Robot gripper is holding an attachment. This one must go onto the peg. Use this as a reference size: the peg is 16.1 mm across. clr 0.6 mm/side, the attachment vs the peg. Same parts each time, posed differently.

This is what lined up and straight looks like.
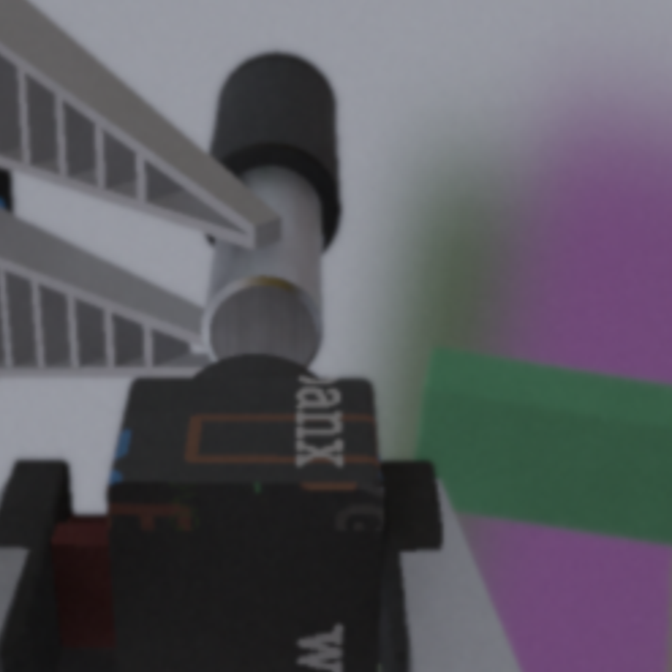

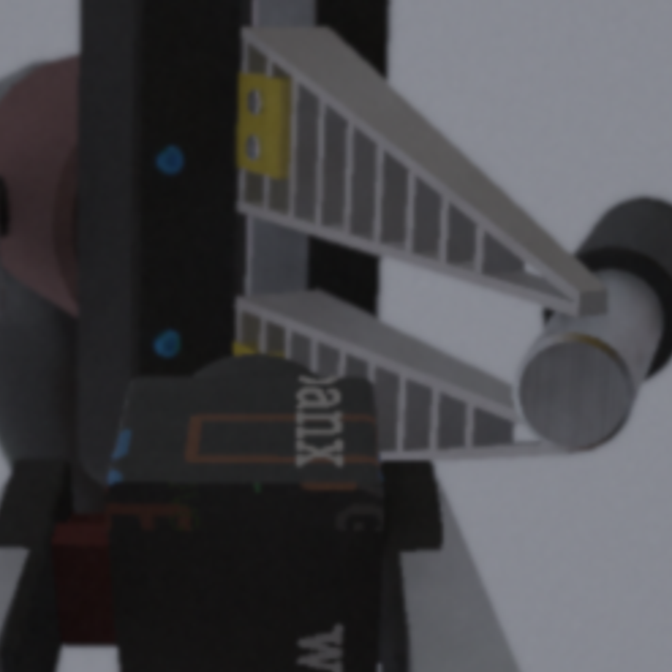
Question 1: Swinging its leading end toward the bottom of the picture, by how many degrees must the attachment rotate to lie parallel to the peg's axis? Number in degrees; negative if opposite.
11.6
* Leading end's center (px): (256,433)
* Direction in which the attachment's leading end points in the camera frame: [0.00, -0.38, 0.93]

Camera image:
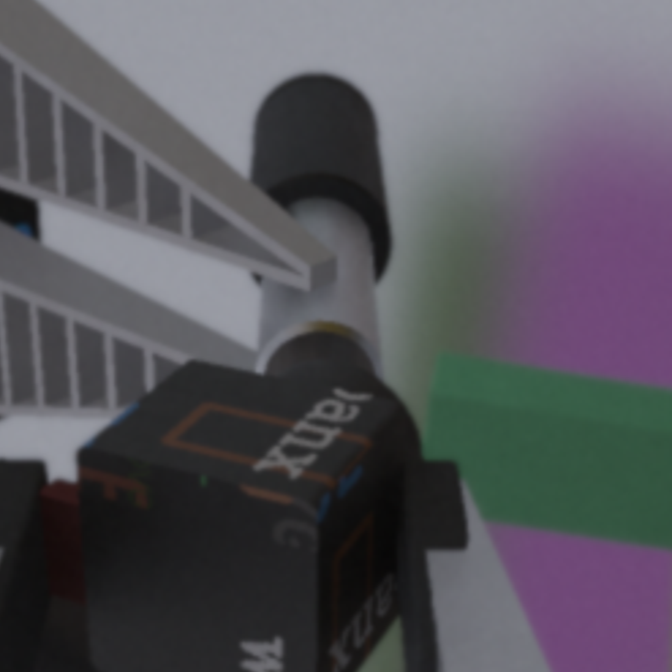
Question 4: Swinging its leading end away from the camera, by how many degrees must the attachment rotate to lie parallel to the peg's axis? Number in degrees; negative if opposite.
-1.2
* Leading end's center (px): (340,441)
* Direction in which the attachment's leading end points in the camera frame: [0.42, -0.34, 0.84]

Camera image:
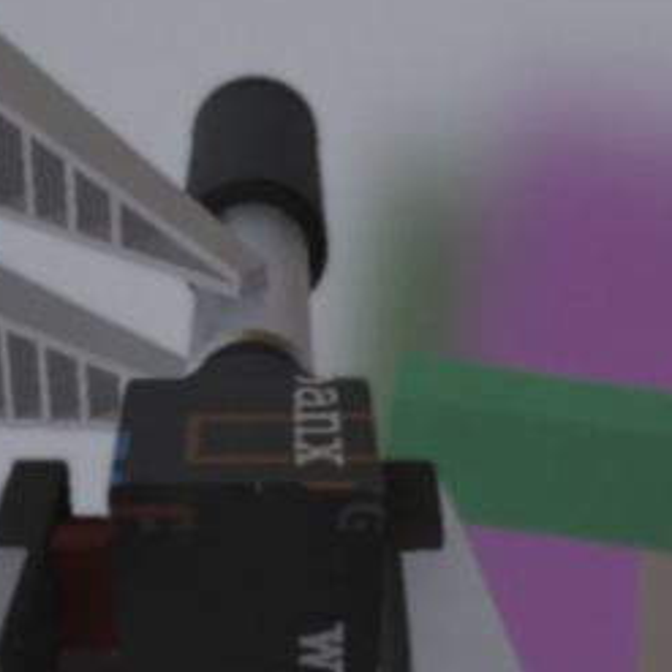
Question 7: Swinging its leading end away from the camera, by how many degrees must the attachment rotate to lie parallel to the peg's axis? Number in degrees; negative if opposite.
0.0
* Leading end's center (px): (250,433)
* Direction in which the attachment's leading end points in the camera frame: [-0.03, -0.38, 0.92]

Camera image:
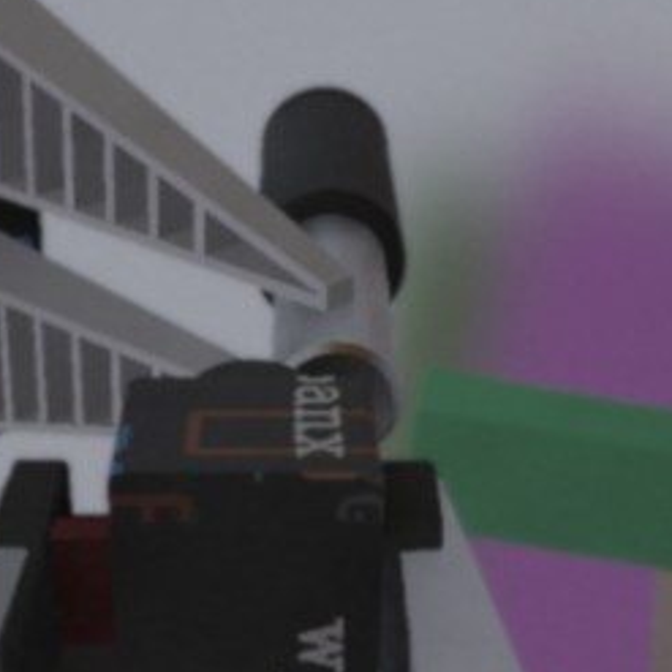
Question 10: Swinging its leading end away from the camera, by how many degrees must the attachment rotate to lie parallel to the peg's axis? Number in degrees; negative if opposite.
-2.2
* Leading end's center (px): (252,439)
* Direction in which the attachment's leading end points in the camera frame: [-0.02, -0.34, 0.94]

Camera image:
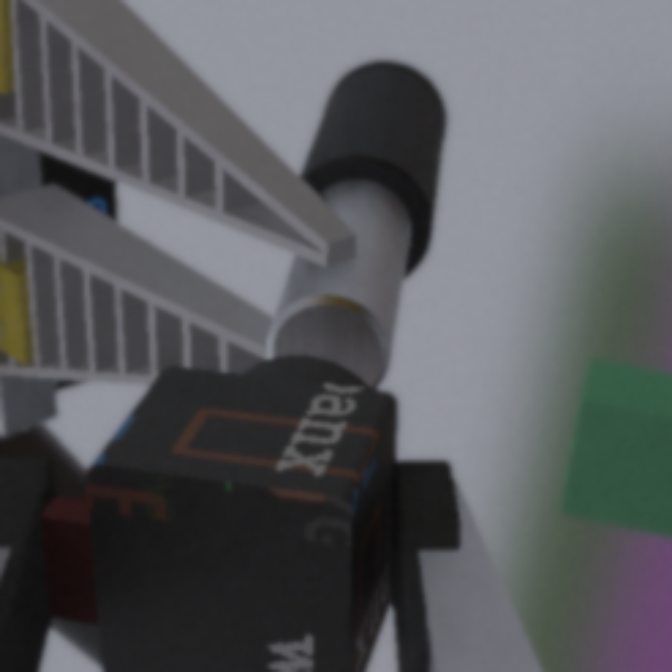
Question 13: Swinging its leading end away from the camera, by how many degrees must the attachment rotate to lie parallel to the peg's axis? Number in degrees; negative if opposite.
1.7
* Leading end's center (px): (307,435)
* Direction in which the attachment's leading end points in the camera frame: [0.25, -0.37, 0.90]
